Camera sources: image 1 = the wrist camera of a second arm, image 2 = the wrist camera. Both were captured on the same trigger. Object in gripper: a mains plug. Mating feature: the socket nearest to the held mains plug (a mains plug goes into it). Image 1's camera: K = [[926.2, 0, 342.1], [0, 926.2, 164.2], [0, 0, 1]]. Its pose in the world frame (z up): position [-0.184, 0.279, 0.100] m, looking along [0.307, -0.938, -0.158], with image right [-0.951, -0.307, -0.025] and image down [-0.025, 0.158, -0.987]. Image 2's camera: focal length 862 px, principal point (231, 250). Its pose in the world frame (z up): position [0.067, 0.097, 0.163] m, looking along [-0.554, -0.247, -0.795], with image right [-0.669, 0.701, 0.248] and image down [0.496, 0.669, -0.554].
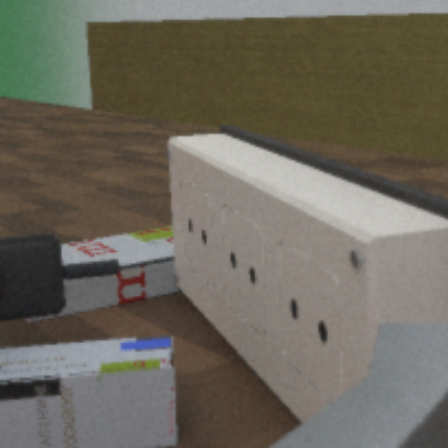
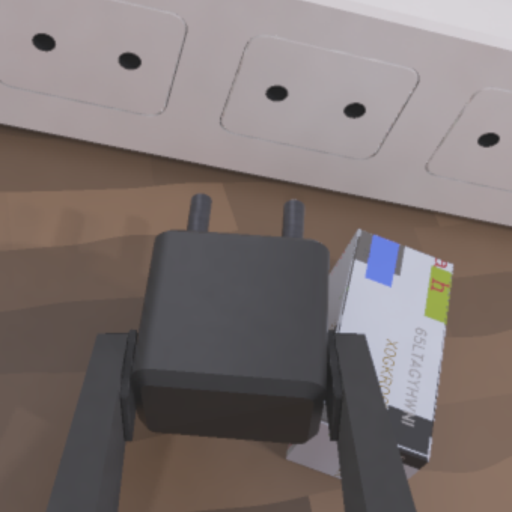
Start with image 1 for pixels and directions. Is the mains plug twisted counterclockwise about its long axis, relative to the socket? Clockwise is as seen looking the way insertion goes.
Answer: Yes
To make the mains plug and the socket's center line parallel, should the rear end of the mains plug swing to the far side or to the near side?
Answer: Near side
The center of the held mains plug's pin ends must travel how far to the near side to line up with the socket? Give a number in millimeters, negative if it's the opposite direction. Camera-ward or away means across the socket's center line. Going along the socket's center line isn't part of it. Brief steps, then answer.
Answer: Image 1: tip at (115, 266), socket at (242, 267)
Image 2: tip at (247, 201), socket at (316, 102)
Let g be the gap along the axis, d the offset away from image 1's camera, and s the offset downward in image 1
s ≈ -5.0 mm
In image 1 it looks 36.8 mm out along the axis: 0.96 g + 0.27 d = 36.8
In image 2 it looks -14.3 mm across the axis (right is positive): -1.0 d - 0.08 s = -14.3
Solving: g = 34.2 mm, d = 14.7 mm
Answer: 14.7
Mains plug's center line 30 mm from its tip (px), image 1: (6, 278)
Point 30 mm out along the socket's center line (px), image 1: (139, 281)
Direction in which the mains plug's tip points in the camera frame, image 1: [0.94, -0.07, 0.34]
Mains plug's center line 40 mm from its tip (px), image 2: (230, 374)
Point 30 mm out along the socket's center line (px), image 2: (318, 203)
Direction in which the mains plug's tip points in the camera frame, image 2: [0.09, -0.80, 0.59]
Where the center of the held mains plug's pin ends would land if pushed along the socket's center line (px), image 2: (252, 84)
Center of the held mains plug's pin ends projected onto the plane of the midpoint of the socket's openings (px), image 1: (227, 252)
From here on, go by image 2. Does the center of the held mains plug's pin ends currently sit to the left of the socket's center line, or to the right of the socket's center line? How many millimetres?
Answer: Left, 14.6 mm
